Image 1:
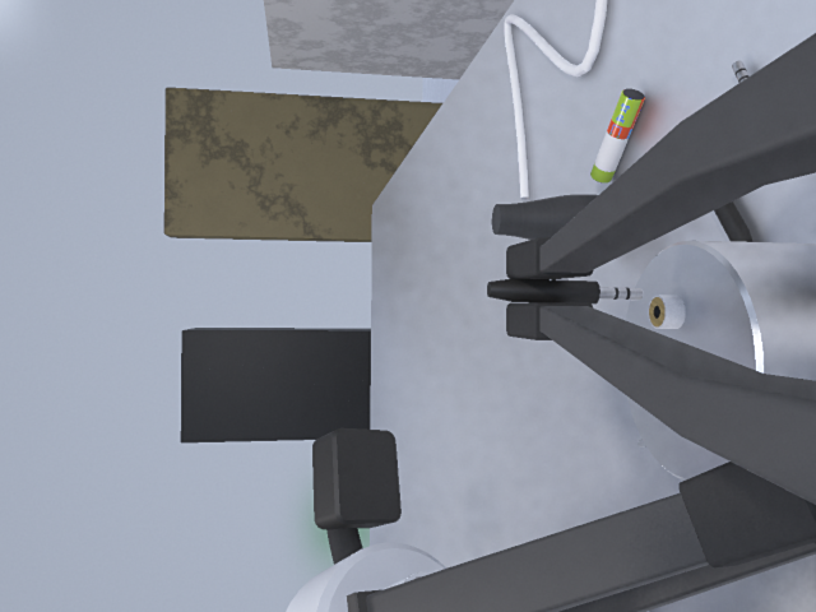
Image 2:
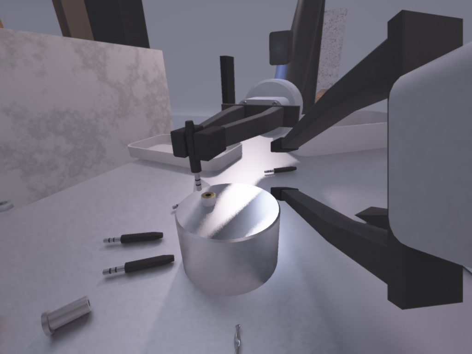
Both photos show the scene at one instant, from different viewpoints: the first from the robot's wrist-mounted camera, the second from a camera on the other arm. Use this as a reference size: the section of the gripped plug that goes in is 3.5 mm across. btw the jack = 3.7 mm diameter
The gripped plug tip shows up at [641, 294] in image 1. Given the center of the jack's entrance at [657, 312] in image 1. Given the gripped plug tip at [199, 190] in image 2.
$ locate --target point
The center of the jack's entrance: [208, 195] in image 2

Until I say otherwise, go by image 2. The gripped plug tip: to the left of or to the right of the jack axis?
Left
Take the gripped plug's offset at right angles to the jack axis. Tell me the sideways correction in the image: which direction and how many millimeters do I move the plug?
Right, 5.4 mm
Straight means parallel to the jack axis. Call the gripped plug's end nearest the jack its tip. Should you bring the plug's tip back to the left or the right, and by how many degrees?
The left, 2°
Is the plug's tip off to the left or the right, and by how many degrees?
The right, 2°
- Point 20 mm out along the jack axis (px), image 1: [591, 311]
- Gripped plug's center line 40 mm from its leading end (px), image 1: [507, 290]
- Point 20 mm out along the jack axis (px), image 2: [205, 167]
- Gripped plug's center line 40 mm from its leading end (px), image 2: [190, 130]
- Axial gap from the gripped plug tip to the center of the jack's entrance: 3.7 mm
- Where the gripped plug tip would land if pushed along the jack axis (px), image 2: [199, 195]
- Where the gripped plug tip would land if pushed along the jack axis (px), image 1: [653, 294]
